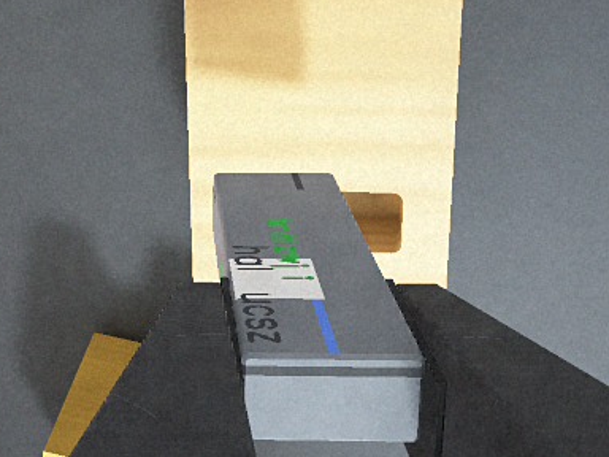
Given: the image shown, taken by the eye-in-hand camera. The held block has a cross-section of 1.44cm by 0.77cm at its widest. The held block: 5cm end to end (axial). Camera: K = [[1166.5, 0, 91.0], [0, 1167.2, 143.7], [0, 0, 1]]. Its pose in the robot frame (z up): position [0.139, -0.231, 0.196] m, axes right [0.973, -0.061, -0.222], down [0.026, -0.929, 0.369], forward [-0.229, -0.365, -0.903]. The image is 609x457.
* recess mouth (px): [342, 221]
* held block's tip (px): [272, 202]
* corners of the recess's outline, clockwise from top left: [284, 189], [403, 193], [401, 253], [284, 248]
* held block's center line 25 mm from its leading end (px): [295, 280]
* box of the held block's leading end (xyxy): [212, 172, 334, 232]
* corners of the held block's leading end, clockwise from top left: [212, 172], [334, 172], [331, 232], [212, 232]
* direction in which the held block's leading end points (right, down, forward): [0.06, -0.26, 0.96]
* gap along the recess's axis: 18 mm
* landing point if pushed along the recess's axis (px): [283, 147]
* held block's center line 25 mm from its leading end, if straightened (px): [252, 304]
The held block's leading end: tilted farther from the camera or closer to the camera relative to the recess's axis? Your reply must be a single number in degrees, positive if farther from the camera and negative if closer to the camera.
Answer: 7
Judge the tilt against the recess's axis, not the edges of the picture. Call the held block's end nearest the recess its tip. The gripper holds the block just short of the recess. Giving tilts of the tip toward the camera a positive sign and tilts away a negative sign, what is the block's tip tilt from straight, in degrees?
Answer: -7°
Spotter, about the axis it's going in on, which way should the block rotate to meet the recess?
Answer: Counterclockwise
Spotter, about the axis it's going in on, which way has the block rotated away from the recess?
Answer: Clockwise
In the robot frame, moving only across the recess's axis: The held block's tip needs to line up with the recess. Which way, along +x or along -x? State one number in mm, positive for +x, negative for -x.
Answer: 8
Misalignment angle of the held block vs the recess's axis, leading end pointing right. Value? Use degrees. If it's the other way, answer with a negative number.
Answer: -9
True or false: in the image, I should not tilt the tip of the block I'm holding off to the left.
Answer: True
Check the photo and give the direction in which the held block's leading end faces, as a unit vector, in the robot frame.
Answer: [-0.17, -0.11, -0.98]
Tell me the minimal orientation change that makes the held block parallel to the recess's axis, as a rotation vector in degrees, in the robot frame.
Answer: [6, -10, 0]
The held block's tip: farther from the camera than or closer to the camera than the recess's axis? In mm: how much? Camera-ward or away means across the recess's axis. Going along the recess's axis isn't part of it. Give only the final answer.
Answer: 10 mm closer
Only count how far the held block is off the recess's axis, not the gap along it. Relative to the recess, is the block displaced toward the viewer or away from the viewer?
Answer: Toward the viewer
